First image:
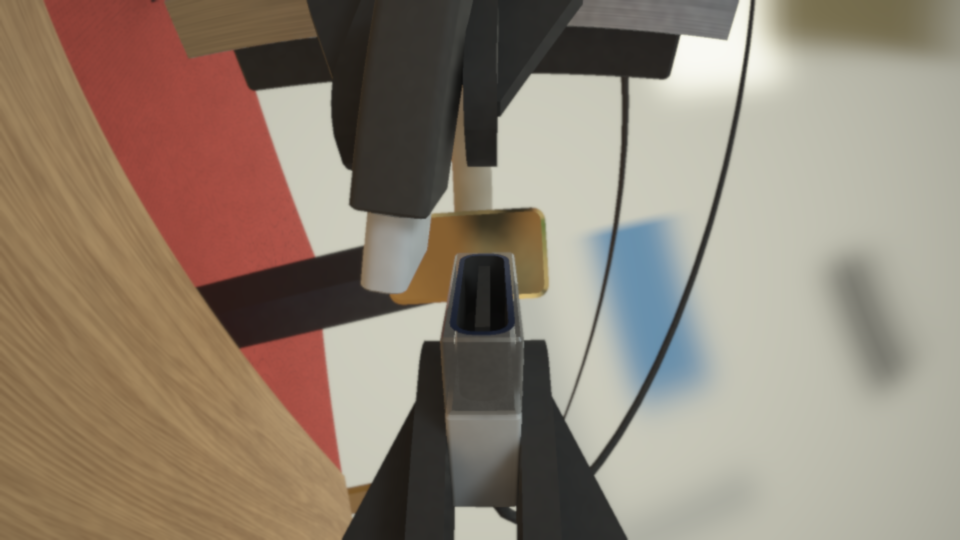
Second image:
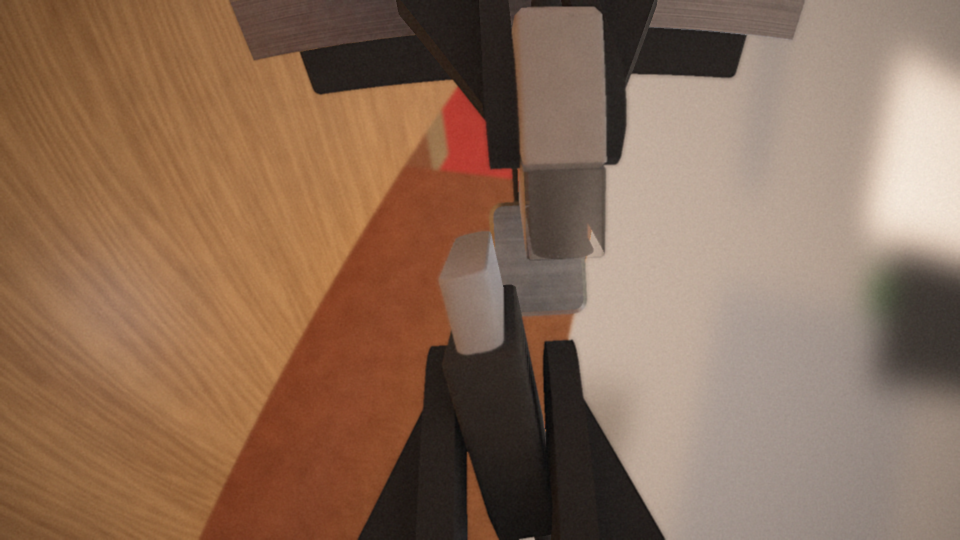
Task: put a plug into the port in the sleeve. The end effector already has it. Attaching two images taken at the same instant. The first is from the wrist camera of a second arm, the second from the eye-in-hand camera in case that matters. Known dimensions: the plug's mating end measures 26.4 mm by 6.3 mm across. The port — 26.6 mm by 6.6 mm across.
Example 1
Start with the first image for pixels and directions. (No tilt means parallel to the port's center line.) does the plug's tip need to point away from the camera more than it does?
yes
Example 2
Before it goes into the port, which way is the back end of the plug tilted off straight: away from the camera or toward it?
The back end is tilted 4° away from the camera.
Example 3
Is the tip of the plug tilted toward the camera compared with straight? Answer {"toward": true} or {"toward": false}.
{"toward": true}
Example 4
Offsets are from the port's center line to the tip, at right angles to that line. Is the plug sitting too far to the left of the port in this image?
Yes
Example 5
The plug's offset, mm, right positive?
-12.7 mm
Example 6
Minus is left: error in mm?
-12.7 mm
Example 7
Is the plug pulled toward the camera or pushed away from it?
pushed
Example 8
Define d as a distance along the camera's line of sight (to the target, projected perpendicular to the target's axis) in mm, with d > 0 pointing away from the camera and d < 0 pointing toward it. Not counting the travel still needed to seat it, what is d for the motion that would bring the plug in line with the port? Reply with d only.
-6.4
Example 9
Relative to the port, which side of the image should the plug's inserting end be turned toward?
Right
